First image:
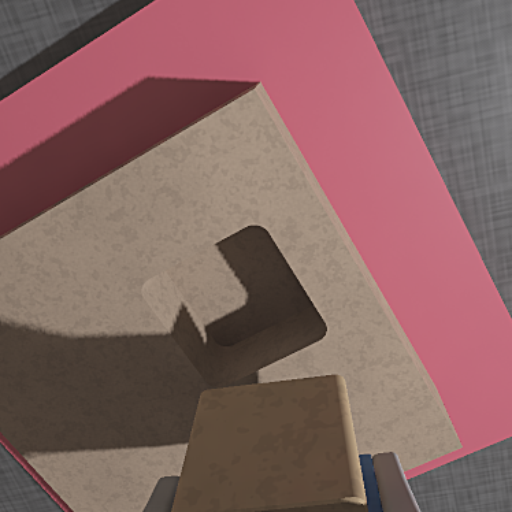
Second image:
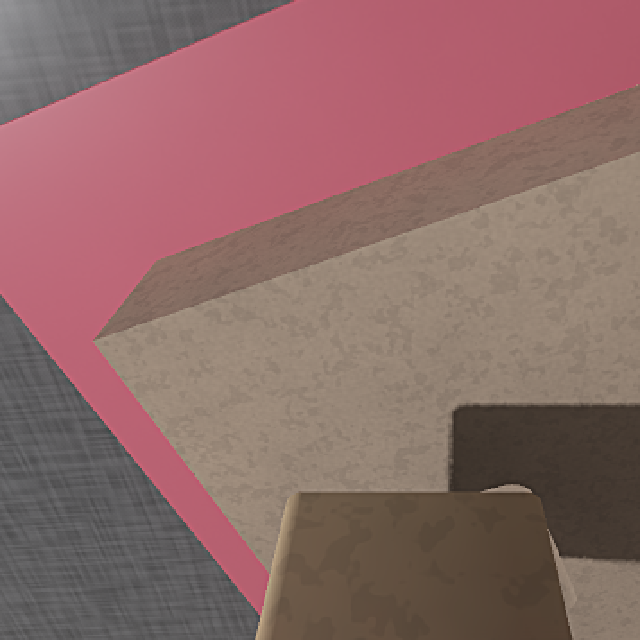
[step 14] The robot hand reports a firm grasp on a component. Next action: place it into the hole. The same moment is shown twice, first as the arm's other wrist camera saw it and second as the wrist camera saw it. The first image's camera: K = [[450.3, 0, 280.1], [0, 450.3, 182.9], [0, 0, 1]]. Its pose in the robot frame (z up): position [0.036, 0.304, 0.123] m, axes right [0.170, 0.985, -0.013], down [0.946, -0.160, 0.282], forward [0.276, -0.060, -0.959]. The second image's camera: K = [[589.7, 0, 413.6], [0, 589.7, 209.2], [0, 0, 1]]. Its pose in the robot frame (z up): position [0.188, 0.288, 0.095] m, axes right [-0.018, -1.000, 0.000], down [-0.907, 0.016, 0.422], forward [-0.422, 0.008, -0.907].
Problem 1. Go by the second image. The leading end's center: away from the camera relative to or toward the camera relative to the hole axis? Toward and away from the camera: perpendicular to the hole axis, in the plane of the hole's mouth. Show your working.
The second image: leading end at (414, 573), hole at (459, 571)
The first image: leading end at (281, 439), hole at (235, 310)
Let g be the gap along the axis, d the offset away from the second image's camera, and s the offset to the right in the second image
s ≈ -6.6 mm
In the second image it looks -0.1 mm out along the axis: 0.83 g + 0.55 d + 0.02 s = -0.1
In the first image it looks 24.1 mm out along the axis: 0.54 g - 0.78 d + 0.32 s = 24.1
Solving: g = 15.3 mm, d = -23.0 mm
=> toward
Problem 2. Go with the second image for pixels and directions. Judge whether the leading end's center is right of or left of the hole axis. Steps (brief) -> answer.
Leading end at (414, 573), hole at (459, 571)
Gap along the axis ≈ 15.3 mm
Pushed straight in, it lands at (414, 473)
Its miss has a component of 41.4 px left
Scale that way ≈ 6.27 px/mm
Offset = 41.4 / 6.27 = 6.6 mm
=> left
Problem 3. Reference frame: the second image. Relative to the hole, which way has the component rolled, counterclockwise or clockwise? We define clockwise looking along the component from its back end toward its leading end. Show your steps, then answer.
Across its leading end, its midline runs from (296, 573) to (532, 573)
Matched to the hole, that would run from (307, 599) to (527, 544)
So it's rolled about 21° clockwise
=> clockwise
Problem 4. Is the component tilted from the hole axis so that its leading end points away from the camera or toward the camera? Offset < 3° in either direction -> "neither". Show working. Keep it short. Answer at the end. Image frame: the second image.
If it were straight, the component would be seen about 57° from end-on
It's seen about 57° from end-on
Its back end leans 57 - 57 = 0°
=> neither
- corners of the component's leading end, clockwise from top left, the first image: (198, 389), (344, 372), (359, 485), (225, 499)
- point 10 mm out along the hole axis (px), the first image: (230, 337)
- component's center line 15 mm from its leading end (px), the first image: (280, 507)
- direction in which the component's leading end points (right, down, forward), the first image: [0.01, -0.28, 0.96]
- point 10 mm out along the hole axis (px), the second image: (464, 635)
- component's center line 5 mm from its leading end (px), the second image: (414, 613)
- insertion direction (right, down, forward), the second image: [0.00, -0.42, 0.91]
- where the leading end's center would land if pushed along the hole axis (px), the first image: (282, 387)
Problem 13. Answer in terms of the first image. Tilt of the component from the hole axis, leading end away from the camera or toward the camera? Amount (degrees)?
0°
